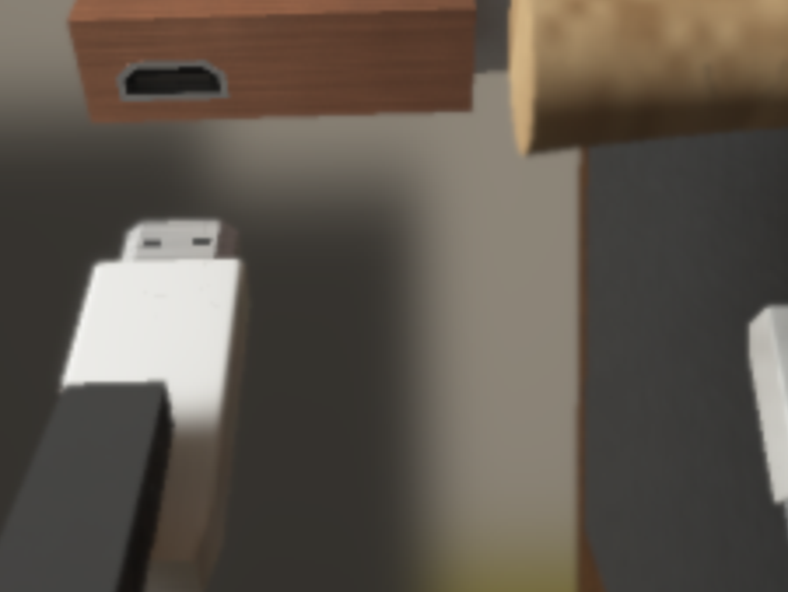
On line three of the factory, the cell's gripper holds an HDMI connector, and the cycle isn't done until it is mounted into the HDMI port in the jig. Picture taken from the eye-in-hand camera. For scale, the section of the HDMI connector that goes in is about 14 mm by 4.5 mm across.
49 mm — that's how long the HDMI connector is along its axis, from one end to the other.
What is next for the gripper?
Shift the HDMI connector 6.1 mm to the left. Then guide it straight in.
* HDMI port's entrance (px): (171, 80)
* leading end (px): (184, 233)
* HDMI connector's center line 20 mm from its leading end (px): (161, 350)
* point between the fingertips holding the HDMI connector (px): (133, 449)
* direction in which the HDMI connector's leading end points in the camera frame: [-0.01, -0.62, 0.79]
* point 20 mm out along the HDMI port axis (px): (151, 163)
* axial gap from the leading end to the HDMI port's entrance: 32.0 mm
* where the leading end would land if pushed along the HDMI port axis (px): (211, 91)
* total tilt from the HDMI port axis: 0°
